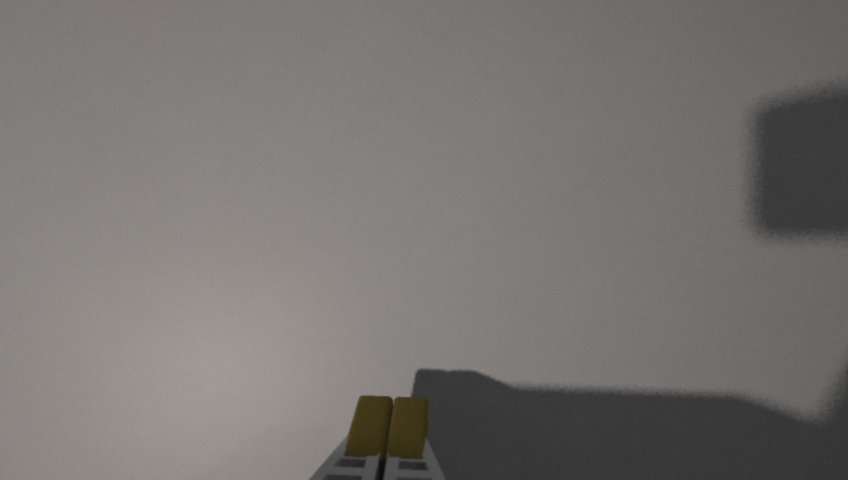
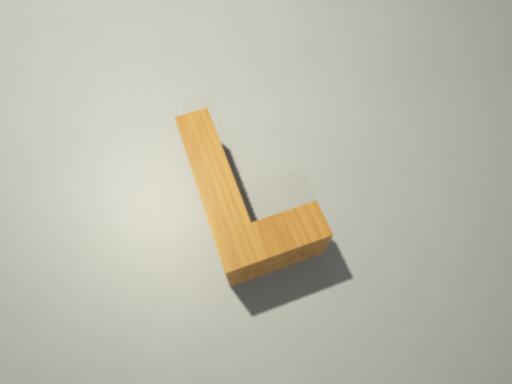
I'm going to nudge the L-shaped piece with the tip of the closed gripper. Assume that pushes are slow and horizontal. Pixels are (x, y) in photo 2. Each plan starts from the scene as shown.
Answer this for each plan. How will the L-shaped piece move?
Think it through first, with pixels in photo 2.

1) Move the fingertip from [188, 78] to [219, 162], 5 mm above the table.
Center of mass: [236, 204]
The line of the push goes through the center of mass.
That leaves almost no lever to turn it.
Answer: It slides along with almost no turn.

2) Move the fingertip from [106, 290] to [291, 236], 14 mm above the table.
Center of mass: [236, 204]
Looking along the push, its line passes 23 mm right of the center of mass.
Pushing on the right turns it counterclockwise.
Answer: It slides, and turns counterclockwise by about 45° (seen from above).

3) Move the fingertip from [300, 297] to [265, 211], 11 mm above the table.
Center of mass: [236, 204]
Looking along the push, its line passes 12 mm right of the center of mass.
Pushing on the right turns it counterclockwise.
Answer: It slides, and turns counterclockwise by about 15° (seen from above).
